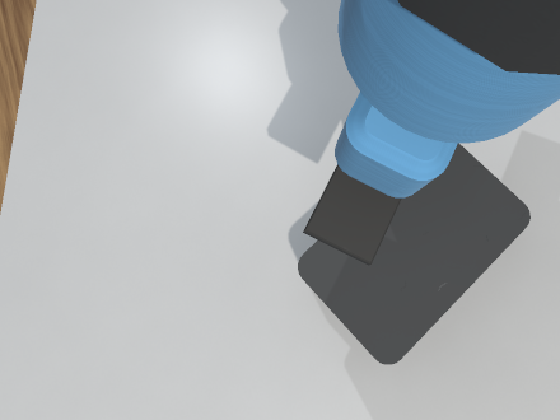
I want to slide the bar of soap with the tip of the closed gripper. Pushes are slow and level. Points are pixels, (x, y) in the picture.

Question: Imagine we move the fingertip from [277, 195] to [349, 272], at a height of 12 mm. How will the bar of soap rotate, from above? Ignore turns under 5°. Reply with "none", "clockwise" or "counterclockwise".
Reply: counterclockwise
